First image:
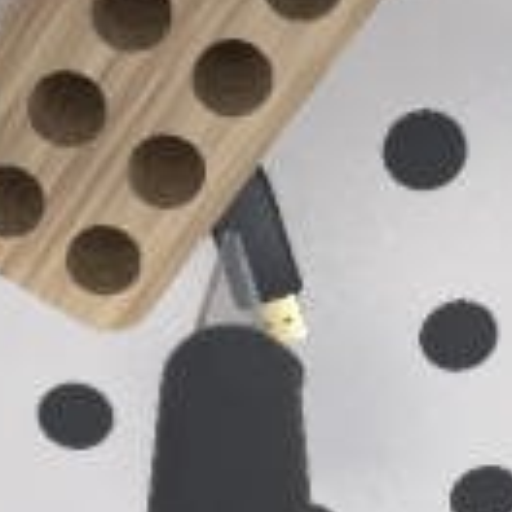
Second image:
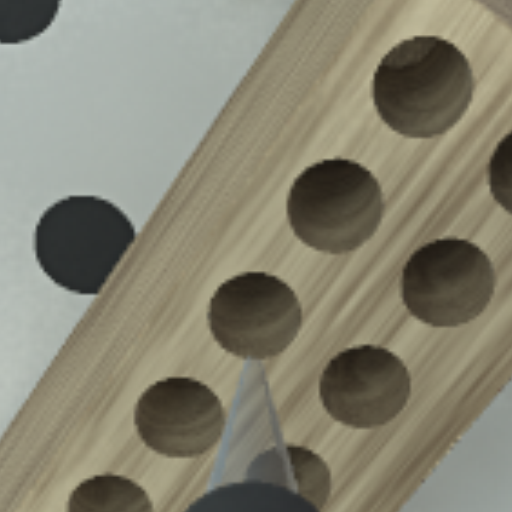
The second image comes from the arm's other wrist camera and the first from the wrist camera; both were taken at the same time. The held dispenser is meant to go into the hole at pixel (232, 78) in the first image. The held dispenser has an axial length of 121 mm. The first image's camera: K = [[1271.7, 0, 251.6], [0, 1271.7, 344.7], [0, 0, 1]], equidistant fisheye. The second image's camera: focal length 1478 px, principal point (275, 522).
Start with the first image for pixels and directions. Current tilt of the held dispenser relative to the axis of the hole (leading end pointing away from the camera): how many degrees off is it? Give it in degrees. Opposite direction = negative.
0
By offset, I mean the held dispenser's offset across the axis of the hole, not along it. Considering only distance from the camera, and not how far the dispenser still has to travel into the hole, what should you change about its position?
Move it closer to the camera
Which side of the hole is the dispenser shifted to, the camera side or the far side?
The far side, 11.8 mm.
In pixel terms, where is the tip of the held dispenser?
(231, 238)
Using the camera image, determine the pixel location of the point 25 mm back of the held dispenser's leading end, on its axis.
(230, 313)
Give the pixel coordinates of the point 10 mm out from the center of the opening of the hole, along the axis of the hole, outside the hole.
(232, 94)
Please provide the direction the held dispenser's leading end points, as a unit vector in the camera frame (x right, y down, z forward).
[-0.01, -0.46, 0.89]
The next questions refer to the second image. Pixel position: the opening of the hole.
(254, 316)
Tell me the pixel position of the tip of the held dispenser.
(253, 365)
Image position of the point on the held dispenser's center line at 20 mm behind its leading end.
(252, 440)
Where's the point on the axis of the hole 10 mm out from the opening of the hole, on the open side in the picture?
(254, 342)
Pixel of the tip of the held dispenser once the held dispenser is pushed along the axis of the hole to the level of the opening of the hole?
(254, 242)
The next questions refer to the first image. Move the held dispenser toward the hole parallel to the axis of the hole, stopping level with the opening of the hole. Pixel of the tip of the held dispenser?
(232, 143)
